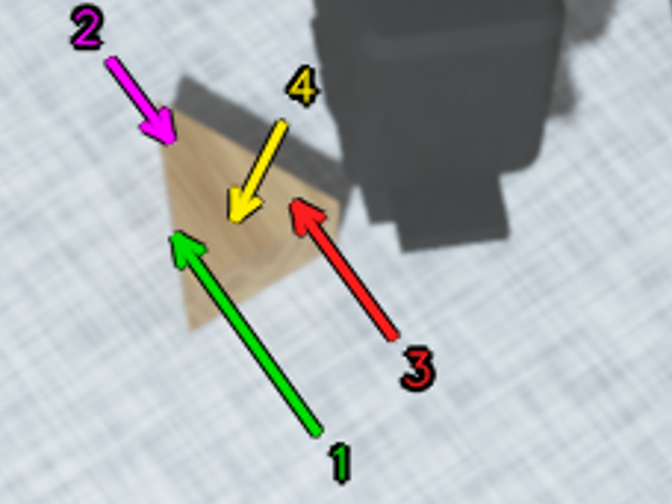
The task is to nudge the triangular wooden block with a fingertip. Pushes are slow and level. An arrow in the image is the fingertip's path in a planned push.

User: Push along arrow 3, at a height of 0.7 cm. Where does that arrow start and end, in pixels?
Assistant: From [392, 336] to [296, 205]

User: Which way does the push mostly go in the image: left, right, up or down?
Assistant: up

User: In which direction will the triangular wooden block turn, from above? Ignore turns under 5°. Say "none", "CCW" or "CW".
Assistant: CCW
